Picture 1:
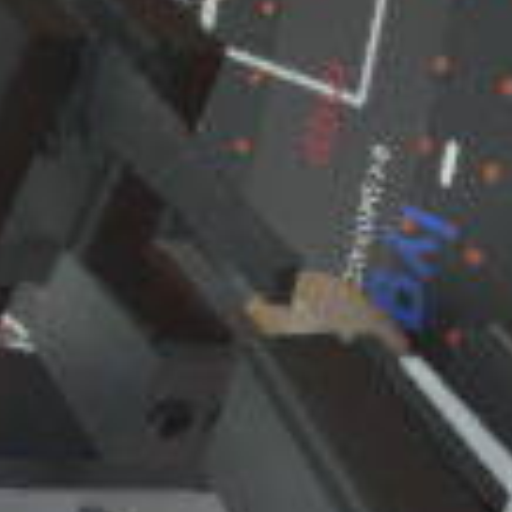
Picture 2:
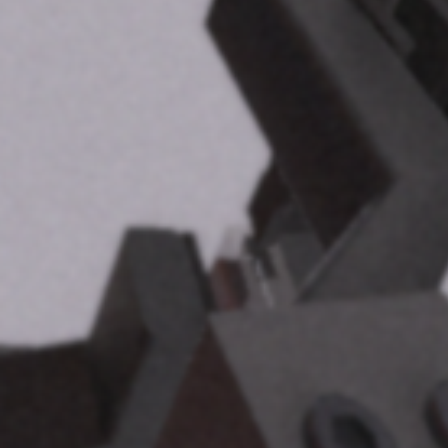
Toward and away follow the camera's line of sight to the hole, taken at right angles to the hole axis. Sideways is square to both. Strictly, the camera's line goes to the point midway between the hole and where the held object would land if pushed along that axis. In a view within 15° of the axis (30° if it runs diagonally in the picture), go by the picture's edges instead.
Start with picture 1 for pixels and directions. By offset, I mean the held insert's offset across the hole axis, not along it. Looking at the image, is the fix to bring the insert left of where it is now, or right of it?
The fix is to bring it left.
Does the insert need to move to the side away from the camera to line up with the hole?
No
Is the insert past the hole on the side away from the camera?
Yes
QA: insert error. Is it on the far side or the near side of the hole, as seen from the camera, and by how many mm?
Far side, 2 mm
